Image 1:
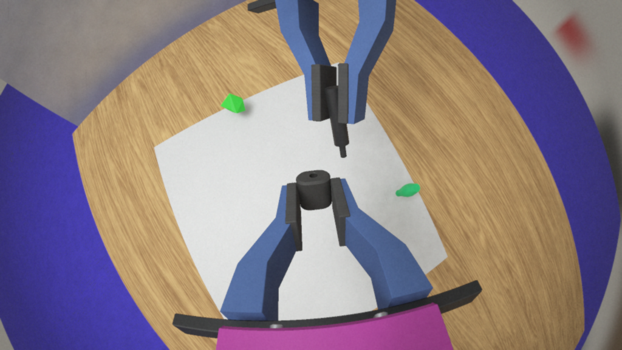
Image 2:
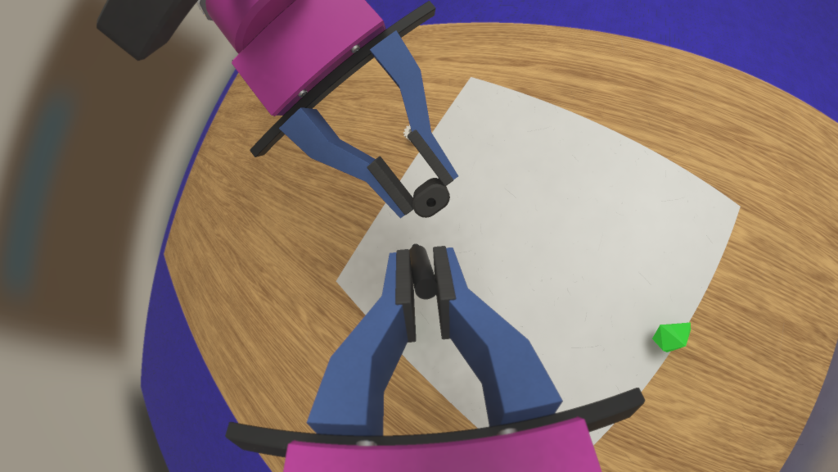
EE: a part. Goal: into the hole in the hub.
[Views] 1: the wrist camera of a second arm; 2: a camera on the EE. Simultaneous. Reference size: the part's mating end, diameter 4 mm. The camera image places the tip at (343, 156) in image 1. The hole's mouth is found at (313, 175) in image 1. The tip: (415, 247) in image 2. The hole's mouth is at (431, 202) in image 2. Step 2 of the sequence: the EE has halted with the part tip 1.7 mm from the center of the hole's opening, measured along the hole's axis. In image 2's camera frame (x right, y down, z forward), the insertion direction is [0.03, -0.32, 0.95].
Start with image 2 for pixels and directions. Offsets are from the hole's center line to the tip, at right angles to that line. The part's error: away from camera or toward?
Away from the camera.
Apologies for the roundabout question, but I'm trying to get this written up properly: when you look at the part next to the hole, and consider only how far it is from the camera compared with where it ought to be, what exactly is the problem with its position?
It's too far from the camera
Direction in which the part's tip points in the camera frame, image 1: [0.20, 0.85, 0.49]
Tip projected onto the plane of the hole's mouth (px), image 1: (343, 158)
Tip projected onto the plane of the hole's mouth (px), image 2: (415, 245)
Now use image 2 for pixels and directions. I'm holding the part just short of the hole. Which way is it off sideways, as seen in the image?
Left.
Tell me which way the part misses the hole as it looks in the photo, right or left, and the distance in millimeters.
Left, 9 millimeters
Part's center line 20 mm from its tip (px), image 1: (339, 126)
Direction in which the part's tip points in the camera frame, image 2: [-0.09, -0.32, 0.94]
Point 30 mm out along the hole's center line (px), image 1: (307, 126)
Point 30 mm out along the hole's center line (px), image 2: (434, 220)
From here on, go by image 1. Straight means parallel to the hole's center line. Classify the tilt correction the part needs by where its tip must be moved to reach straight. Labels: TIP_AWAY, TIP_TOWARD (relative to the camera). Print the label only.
TIP_AWAY
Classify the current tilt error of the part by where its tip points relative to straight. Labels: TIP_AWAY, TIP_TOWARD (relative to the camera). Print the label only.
TIP_TOWARD
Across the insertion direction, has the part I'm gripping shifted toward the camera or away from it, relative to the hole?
It has shifted away from the camera.
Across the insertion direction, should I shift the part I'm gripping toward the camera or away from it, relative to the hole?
I should shift it toward the camera.
